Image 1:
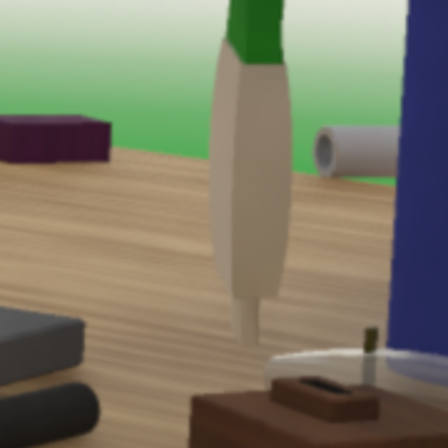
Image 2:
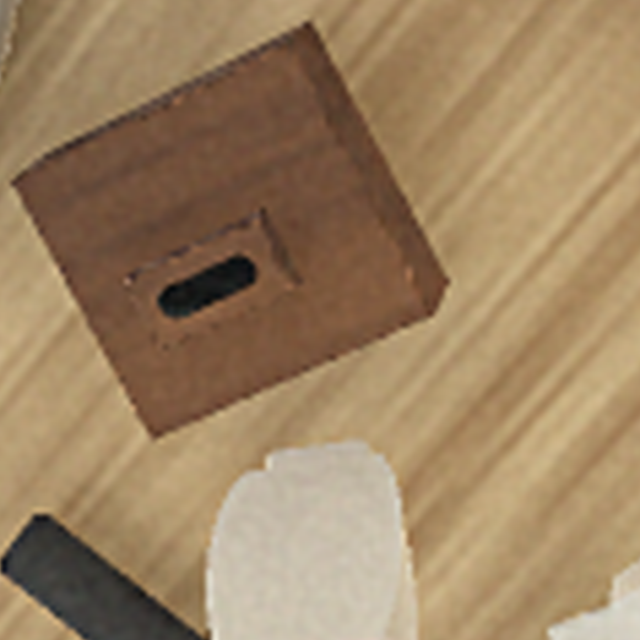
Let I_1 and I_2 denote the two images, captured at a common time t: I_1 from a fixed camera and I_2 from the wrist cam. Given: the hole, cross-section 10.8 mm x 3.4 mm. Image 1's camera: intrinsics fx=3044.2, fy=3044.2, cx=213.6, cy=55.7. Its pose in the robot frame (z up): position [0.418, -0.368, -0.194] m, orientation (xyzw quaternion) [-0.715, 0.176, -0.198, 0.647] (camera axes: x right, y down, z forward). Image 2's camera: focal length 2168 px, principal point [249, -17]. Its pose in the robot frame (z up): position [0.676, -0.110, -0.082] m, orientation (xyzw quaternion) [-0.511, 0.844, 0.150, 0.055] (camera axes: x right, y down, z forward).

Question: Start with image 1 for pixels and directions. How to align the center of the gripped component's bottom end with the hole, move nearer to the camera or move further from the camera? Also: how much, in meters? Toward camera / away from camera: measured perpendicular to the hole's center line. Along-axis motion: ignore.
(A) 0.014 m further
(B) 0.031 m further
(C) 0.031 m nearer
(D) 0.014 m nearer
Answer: A
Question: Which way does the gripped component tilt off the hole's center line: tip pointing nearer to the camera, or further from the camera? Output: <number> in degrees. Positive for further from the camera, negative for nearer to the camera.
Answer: 11.0
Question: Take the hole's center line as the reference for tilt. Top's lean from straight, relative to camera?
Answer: 11.0° toward the camera.
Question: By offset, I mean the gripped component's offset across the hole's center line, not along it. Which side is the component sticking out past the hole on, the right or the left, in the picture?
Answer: left
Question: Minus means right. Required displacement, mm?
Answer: -11 mm
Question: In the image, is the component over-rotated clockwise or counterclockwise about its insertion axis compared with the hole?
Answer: clockwise
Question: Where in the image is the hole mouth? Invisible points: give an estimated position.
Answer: [325, 386]
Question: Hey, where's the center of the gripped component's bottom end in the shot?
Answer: [243, 336]
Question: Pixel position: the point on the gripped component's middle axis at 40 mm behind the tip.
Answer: [254, 38]
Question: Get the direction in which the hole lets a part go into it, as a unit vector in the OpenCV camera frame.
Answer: [-0.06, 0.99, 0.08]
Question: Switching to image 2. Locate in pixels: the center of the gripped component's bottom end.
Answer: [320, 456]
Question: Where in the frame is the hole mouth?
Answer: [207, 287]
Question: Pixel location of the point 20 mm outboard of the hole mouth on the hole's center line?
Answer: [146, 364]
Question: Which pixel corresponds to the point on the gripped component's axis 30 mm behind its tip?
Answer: [310, 628]
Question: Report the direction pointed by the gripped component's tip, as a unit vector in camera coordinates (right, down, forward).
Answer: [0.06, -0.23, 0.97]
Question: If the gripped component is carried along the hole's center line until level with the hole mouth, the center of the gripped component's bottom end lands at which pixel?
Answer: [340, 419]
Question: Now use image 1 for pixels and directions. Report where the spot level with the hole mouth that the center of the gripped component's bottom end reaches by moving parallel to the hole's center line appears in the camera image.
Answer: [240, 401]
